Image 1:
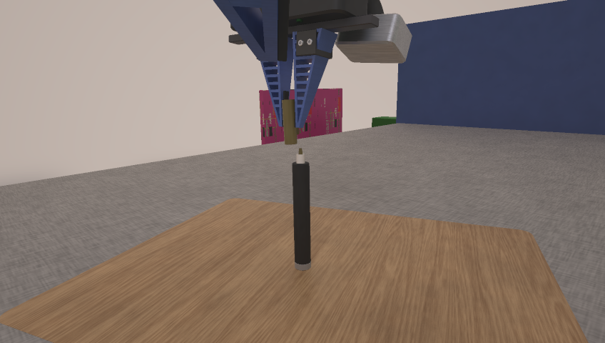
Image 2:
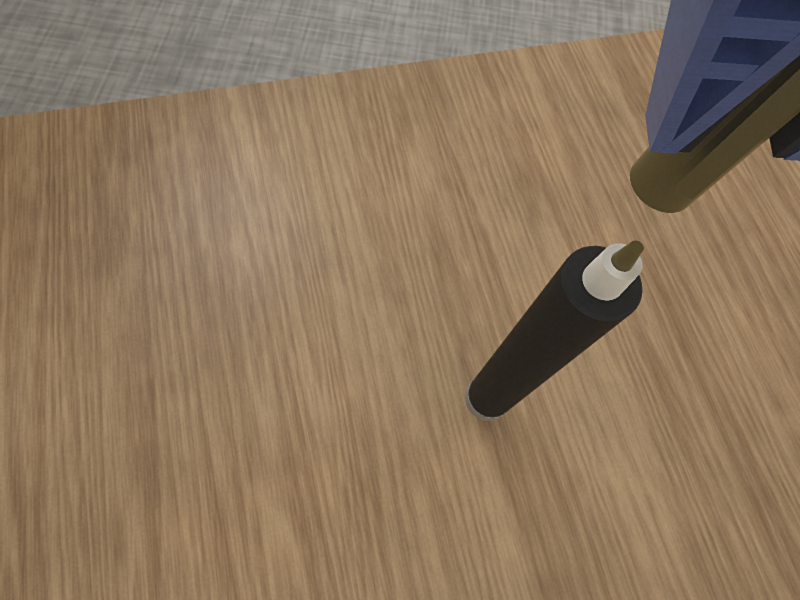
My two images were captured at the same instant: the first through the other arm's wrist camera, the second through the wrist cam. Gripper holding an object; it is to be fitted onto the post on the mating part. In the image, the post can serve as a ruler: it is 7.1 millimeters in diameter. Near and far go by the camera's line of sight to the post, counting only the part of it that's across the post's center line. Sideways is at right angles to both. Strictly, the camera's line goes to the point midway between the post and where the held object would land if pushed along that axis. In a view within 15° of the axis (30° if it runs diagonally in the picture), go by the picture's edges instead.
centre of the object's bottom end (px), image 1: (290, 144)
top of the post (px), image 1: (300, 148)
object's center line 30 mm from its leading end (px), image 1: (288, 105)
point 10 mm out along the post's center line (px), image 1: (300, 135)
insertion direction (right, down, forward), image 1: [0.02, 0.97, 0.22]
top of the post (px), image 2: (636, 246)
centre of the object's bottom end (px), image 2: (660, 184)
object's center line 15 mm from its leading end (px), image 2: (731, 115)
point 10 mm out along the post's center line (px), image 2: (672, 210)
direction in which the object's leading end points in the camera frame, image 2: [-0.13, 0.36, 0.92]
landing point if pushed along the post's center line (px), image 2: (647, 199)
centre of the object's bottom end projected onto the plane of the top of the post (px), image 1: (291, 149)
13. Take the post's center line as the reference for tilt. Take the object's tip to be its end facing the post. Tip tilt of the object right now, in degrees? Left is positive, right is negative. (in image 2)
+3°
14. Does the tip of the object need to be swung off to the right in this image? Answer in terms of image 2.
Yes.
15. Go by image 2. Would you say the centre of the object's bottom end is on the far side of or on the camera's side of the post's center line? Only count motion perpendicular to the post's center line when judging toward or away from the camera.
far side
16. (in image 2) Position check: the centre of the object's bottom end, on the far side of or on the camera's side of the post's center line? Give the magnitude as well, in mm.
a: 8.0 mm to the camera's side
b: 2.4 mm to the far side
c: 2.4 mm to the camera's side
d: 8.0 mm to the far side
d
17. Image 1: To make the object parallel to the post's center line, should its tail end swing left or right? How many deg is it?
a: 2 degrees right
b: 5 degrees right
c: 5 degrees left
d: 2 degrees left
a
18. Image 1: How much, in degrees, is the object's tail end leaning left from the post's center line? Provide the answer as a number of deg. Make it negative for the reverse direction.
2
